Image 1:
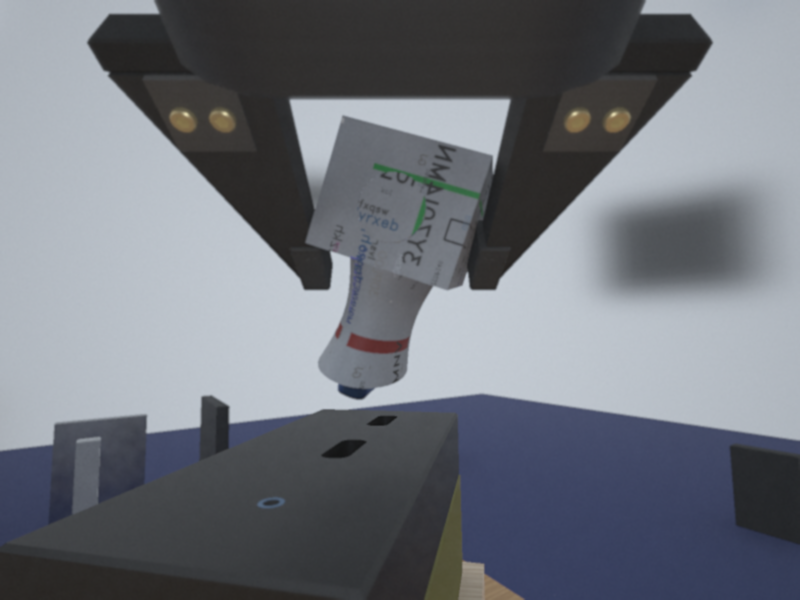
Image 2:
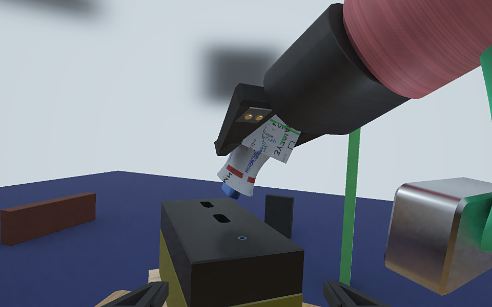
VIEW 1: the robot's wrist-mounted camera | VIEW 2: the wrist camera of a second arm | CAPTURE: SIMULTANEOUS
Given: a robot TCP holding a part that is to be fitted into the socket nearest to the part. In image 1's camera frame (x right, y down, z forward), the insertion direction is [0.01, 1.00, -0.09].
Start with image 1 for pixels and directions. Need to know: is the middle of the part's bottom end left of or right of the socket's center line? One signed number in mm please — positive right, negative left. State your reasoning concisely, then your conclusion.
Tip at [358, 387], socket at [345, 448]
Gap along the axis ≈ 21.1 mm
Pushed straight in, it lands at [358, 450]
Its miss has a component of 13.7 px right
Scale that way ≈ 2.94 px/mm
Offset = 13.7 / 2.94 = 4.7 mm
So: 4.7

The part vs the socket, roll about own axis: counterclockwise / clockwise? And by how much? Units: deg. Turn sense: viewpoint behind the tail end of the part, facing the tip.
2° counterclockwise

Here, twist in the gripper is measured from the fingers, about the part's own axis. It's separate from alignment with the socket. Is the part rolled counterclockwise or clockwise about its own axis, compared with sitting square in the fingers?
Clockwise

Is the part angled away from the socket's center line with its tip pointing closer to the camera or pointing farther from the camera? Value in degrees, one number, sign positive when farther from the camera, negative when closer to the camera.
15

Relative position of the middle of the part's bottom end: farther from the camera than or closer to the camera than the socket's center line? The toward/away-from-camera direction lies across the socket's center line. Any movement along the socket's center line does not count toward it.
Closer

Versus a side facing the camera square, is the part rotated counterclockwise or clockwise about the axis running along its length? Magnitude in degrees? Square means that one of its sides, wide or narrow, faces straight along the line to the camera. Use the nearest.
13° clockwise
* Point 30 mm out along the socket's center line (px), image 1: [345, 360]
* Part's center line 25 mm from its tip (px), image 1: [380, 319]
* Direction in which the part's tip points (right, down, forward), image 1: [-0.31, 0.94, 0.12]
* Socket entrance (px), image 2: [221, 218]
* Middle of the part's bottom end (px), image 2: [229, 193]
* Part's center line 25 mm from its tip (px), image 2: [241, 166]
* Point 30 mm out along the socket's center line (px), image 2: [222, 183]
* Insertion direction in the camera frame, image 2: [-0.04, 1.00, 0.07]
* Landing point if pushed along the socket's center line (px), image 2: [228, 218]

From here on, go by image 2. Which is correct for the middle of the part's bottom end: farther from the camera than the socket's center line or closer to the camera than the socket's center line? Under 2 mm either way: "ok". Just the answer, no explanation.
ok
